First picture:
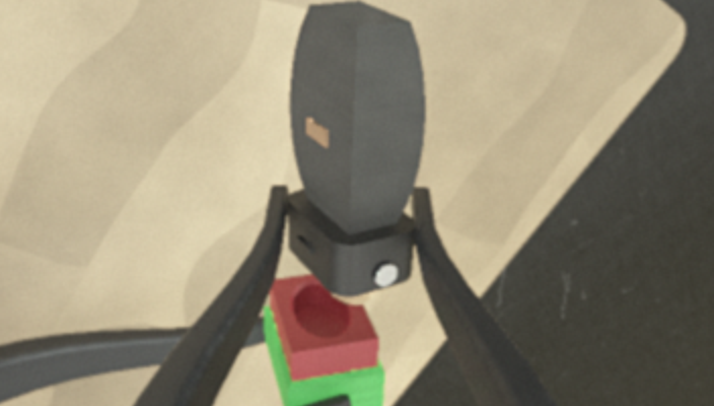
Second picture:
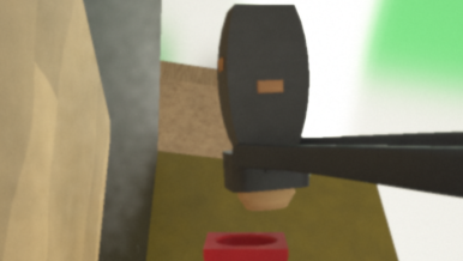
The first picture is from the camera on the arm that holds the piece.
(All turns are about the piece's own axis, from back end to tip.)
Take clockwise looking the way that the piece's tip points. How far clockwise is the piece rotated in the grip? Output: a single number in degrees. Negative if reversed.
-30
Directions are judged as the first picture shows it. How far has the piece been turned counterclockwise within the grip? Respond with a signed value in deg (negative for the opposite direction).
30
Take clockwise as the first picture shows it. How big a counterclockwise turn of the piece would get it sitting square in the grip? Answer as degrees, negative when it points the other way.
-30
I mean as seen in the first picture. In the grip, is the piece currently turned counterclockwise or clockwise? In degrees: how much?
Counterclockwise, 30°
